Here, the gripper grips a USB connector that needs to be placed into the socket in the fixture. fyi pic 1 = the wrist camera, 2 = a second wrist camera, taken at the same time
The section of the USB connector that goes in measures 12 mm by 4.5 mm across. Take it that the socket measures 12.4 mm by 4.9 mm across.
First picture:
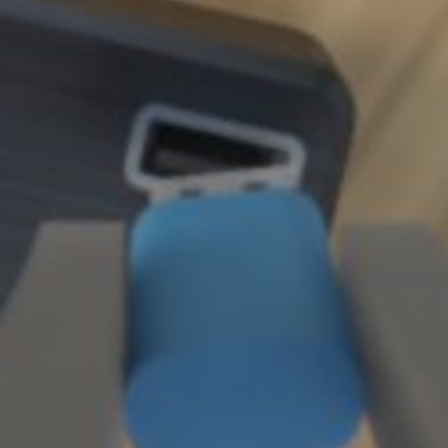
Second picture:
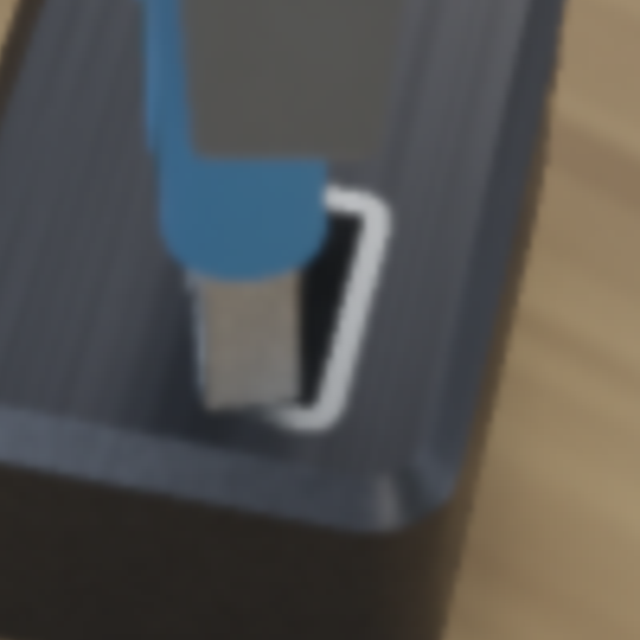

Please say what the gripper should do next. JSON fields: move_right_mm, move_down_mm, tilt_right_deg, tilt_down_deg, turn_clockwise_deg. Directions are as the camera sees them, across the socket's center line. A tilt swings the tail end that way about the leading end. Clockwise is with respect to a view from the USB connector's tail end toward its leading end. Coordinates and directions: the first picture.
{"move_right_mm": -0.8, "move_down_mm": -2.9, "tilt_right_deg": 1, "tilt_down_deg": -1, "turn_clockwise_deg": 20}
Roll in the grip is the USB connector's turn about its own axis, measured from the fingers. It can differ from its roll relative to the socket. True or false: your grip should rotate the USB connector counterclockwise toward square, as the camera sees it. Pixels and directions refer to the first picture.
False
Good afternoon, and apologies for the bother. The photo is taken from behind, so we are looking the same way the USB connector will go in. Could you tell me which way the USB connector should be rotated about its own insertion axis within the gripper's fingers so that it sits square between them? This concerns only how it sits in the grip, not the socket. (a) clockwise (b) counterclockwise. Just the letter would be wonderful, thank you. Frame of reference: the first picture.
a
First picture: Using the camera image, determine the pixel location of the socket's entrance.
[214, 161]
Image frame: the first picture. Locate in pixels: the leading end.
[224, 198]
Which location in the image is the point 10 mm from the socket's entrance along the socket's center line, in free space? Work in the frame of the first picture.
[219, 190]
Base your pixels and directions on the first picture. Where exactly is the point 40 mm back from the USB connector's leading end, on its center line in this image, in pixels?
[239, 365]
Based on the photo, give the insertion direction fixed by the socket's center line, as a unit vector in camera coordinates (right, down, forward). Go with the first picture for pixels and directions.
[0.00, 0.00, 1.00]
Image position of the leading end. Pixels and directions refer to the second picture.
[237, 308]
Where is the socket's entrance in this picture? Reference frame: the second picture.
[295, 301]
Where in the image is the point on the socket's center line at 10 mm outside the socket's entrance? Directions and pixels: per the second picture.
[300, 183]
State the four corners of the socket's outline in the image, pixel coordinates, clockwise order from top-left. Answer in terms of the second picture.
[275, 196], [368, 214], [317, 411], [220, 392]
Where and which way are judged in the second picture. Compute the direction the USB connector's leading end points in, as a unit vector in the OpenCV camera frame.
[-0.04, 0.61, 0.79]
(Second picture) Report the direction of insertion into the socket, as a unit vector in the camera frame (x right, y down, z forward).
[-0.06, 0.60, 0.80]
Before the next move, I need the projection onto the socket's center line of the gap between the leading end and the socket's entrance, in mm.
1 mm
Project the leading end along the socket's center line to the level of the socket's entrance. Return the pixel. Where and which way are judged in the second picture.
[237, 315]
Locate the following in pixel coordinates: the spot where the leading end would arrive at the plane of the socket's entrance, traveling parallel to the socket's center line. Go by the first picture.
[224, 196]
